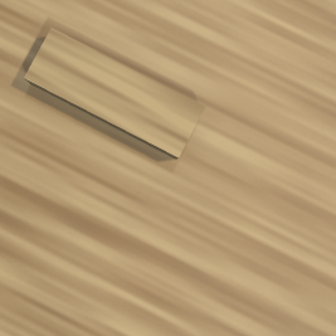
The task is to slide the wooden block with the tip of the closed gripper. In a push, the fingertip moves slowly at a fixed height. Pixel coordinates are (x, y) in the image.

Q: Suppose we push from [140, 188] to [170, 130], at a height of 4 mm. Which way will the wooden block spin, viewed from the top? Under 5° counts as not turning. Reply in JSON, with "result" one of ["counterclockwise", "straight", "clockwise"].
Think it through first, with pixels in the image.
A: In the image, it goes mostly up.
The center of mass is at [115, 94].
The push's line passes right of the center of mass.
Pushing up, right of the center of mass, turns it counterclockwise.
Answer: {"result": "counterclockwise"}
